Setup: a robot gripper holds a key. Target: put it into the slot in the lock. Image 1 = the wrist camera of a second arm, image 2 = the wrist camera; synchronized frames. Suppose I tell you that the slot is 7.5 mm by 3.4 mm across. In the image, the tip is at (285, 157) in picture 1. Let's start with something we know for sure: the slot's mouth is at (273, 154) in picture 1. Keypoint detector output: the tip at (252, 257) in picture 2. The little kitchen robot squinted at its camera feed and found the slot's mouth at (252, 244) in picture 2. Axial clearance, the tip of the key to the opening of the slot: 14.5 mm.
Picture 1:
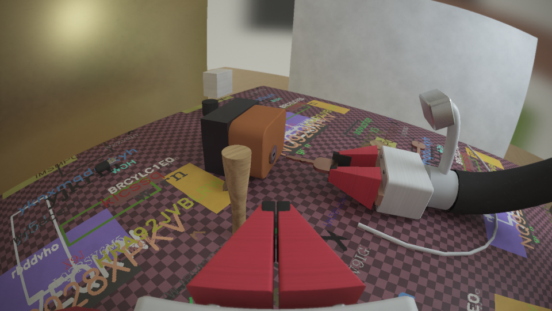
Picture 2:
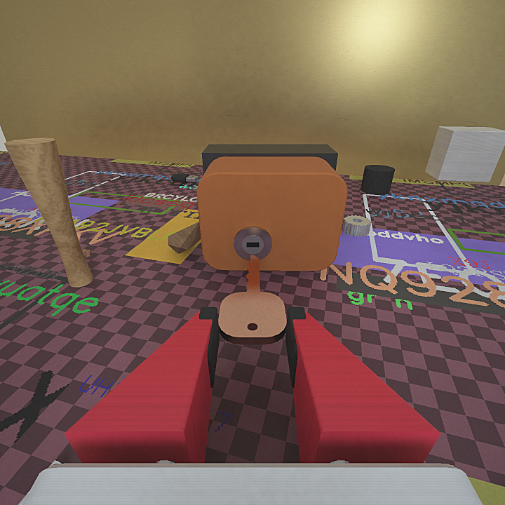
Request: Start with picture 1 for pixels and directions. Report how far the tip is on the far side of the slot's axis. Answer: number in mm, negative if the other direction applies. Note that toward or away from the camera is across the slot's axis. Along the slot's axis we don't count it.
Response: 0.0
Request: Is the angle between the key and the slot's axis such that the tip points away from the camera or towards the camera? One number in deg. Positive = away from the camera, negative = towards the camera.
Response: -1
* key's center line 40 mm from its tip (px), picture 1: (320, 164)
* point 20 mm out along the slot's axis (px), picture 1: (290, 158)
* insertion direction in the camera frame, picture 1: [-0.95, -0.20, 0.24]
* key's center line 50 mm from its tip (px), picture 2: (252, 322)
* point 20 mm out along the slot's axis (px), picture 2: (252, 262)
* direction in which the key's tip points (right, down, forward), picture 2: [0.00, -0.50, 0.86]
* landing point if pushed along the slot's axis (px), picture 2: (252, 244)
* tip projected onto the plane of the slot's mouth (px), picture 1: (273, 154)
